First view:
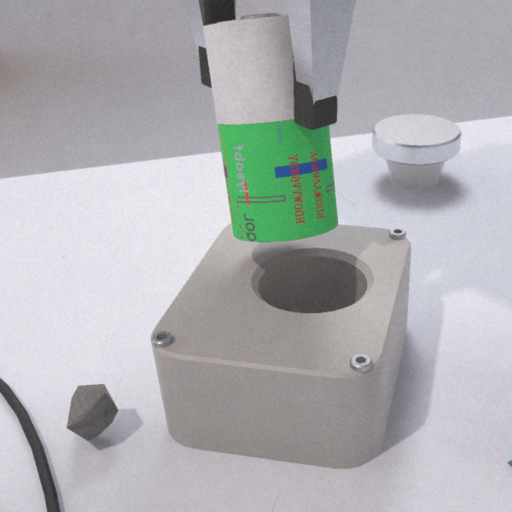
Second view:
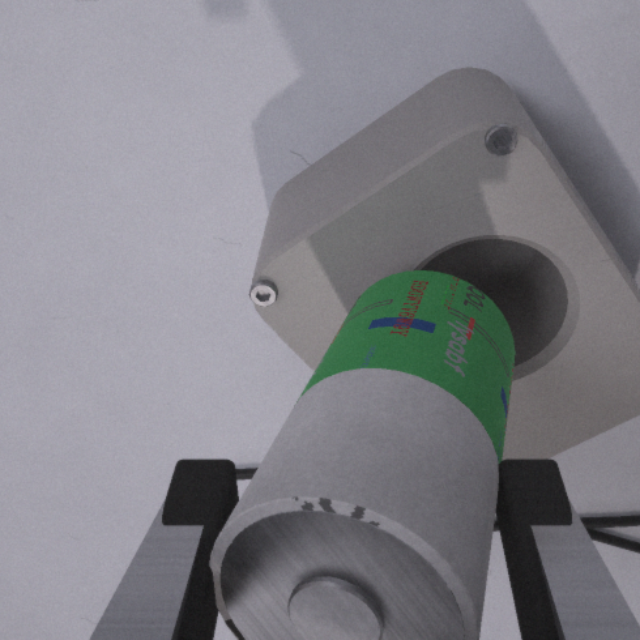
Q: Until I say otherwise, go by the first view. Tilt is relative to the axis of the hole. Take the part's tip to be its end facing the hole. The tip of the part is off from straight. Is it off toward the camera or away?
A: toward
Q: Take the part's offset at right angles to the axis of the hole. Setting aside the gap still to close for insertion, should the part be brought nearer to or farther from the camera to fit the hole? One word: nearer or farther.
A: nearer
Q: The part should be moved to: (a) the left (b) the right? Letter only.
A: b
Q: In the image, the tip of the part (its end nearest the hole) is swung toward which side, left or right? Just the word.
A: right
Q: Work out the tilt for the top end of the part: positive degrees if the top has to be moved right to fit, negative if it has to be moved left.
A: +4°
